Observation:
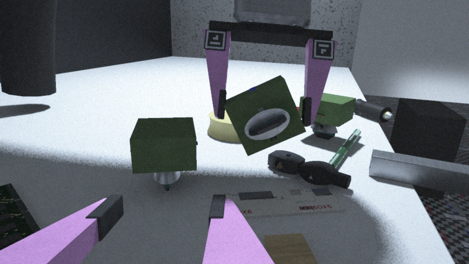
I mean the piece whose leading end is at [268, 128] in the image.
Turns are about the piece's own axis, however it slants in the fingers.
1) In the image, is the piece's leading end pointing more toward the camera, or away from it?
toward

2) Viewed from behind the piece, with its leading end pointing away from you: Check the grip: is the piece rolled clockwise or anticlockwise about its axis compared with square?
clockwise
